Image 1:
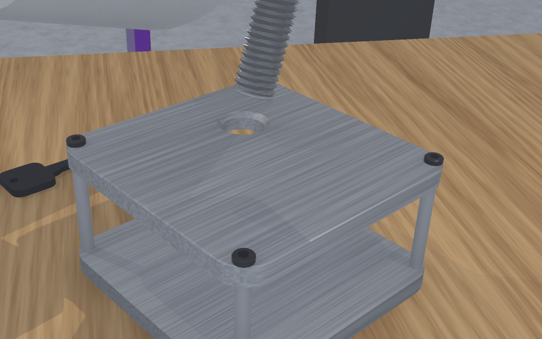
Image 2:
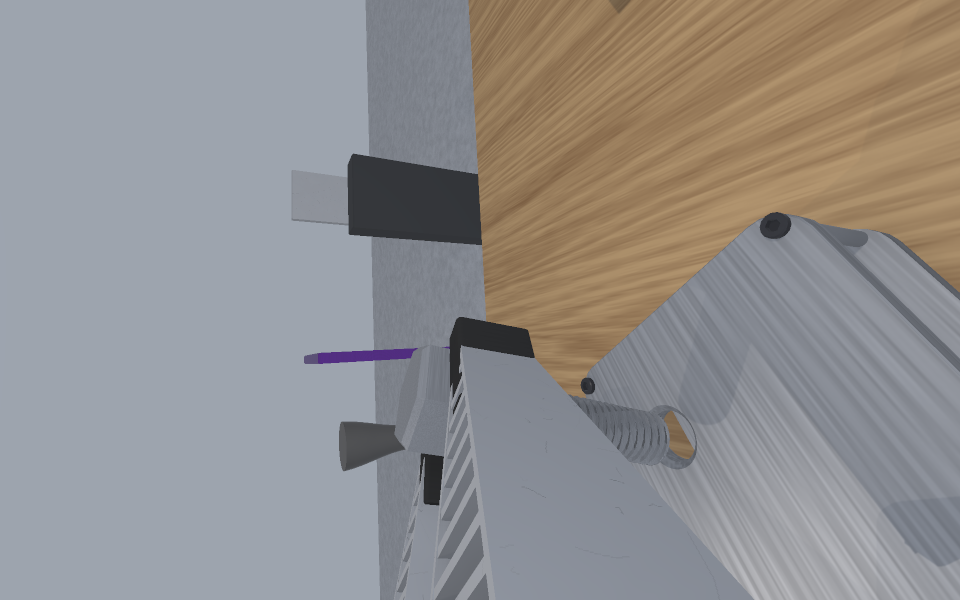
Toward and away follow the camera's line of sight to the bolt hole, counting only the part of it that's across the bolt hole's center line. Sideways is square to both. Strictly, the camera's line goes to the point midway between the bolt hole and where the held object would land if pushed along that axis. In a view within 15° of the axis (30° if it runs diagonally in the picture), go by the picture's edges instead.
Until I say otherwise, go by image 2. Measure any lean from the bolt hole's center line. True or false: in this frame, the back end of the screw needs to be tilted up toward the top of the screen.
False
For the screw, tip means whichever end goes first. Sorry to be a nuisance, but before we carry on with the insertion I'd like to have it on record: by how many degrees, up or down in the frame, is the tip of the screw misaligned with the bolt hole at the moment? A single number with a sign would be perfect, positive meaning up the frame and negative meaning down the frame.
-17°
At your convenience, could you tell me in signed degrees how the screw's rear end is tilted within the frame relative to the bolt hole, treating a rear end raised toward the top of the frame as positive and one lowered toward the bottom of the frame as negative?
+17°
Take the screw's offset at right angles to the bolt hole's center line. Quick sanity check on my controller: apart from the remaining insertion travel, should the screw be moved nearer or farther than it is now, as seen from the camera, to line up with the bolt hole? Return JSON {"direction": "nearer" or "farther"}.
{"direction": "farther"}
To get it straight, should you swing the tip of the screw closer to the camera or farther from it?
farther
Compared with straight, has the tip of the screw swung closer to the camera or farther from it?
closer
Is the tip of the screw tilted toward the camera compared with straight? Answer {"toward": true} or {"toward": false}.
{"toward": true}
